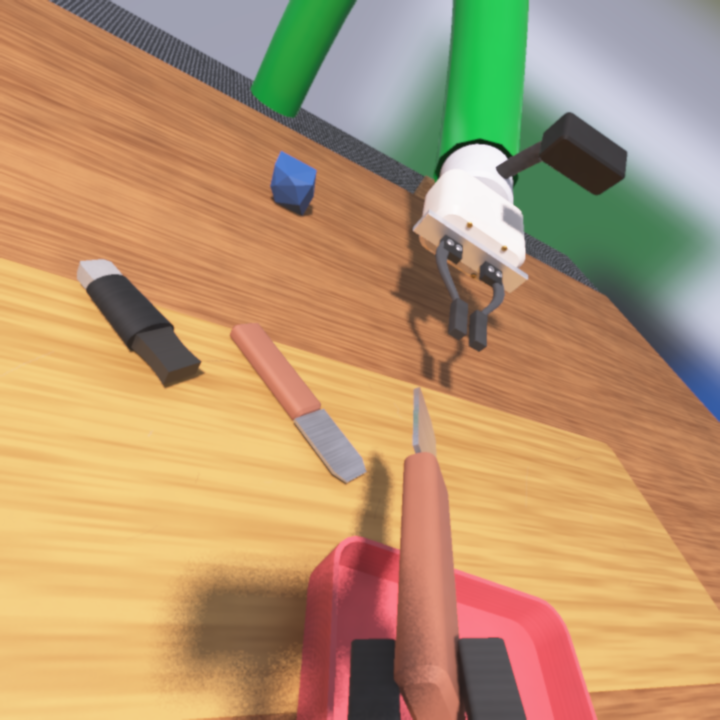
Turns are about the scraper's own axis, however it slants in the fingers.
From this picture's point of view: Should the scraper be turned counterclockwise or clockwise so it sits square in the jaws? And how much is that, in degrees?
Clockwise, 16°

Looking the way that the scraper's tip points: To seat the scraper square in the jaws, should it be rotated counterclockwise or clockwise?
Clockwise

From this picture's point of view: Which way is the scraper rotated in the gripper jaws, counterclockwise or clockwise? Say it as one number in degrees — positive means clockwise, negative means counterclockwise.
-16
